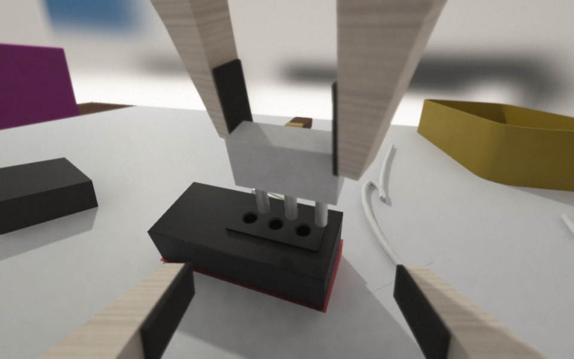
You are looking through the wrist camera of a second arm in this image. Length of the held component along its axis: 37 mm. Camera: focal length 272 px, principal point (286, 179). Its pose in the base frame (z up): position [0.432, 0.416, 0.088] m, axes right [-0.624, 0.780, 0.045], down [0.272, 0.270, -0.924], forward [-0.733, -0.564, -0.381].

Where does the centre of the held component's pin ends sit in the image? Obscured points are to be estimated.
(291, 215)
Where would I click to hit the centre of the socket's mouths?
(275, 223)
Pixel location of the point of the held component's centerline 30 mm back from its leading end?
(287, 153)
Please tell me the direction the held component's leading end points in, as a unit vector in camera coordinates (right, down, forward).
[0.06, 0.77, 0.63]
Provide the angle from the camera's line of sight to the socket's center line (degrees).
42°
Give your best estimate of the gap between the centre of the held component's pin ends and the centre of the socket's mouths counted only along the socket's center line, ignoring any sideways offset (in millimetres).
6.0 mm
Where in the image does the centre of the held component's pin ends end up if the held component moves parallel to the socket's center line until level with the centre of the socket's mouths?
(292, 225)
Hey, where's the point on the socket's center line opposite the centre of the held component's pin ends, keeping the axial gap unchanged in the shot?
(274, 213)
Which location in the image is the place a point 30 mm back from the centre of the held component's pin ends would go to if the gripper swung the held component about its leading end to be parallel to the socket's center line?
(287, 153)
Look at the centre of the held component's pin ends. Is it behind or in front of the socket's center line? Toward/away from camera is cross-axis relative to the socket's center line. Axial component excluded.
in front
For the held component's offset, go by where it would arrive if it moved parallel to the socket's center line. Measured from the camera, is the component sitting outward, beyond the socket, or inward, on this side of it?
Inward
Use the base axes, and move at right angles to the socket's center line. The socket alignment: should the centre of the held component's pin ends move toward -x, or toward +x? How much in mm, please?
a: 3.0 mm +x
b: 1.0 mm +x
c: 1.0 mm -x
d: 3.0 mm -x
a
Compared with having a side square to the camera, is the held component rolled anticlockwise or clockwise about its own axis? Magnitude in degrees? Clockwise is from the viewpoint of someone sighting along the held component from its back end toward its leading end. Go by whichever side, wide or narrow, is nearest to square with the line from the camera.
clockwise, 22°
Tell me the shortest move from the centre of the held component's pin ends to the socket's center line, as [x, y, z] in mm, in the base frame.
[3.0, -6.5, -0.2]
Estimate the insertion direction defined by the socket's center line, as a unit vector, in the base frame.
[-0.29, -0.10, -0.95]
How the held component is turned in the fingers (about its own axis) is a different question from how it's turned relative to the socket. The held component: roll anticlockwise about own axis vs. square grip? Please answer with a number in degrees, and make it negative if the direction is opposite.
+16
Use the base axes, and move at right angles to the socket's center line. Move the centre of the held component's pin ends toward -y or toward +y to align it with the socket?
-y
